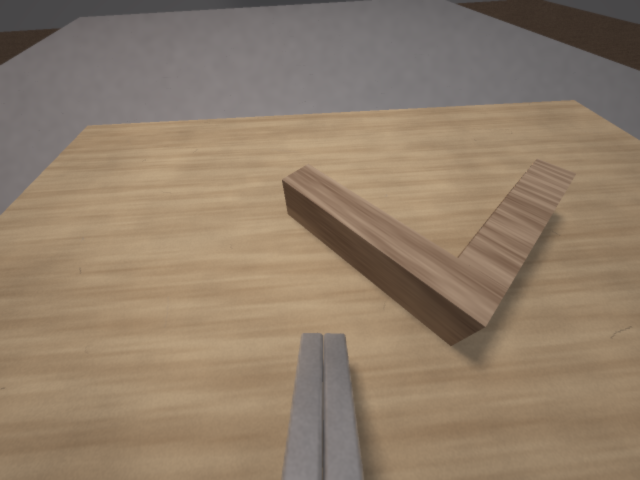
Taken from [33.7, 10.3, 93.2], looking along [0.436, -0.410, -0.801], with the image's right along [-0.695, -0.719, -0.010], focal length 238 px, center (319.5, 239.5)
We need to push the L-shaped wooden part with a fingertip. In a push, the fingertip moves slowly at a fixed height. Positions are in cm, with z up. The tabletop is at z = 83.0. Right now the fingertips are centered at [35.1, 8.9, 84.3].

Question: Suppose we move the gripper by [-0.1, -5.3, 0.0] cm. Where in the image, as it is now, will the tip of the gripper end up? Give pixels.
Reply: [410, 259]

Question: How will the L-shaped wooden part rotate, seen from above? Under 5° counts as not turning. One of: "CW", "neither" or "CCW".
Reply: neither
